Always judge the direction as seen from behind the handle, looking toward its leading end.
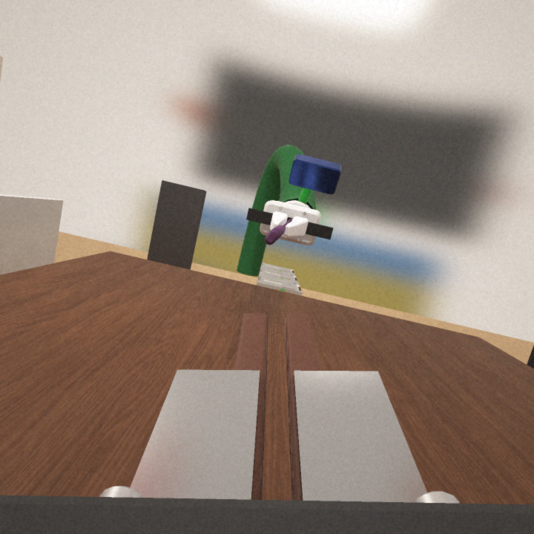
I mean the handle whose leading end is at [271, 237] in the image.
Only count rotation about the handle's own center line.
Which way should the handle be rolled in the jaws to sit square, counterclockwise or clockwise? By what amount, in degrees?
27 deg clockwise
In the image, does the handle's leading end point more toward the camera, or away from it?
toward
